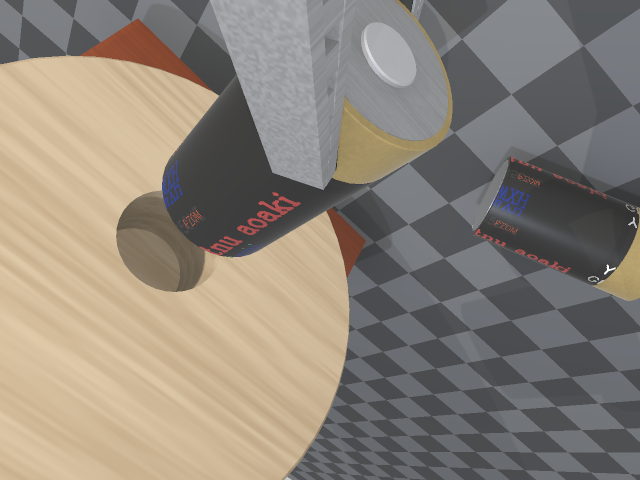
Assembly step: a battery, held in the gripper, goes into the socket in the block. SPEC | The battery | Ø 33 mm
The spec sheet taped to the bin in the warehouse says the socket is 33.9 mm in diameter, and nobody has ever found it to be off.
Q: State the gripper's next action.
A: It's lined up and straight, so slide it straight in.
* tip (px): [224, 196]
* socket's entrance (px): [172, 239]
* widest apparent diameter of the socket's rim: 109 px
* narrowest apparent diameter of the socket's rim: 96 px
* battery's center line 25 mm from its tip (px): [274, 154]
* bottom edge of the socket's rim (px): [165, 291]
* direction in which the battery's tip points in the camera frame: [-0.58, 0.30, 0.75]
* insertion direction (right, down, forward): [-0.58, 0.30, 0.75]
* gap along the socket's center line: 38.1 mm
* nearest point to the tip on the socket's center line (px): [223, 195]
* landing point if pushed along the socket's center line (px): [173, 240]
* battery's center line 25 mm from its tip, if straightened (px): [274, 154]
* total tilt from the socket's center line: 0°
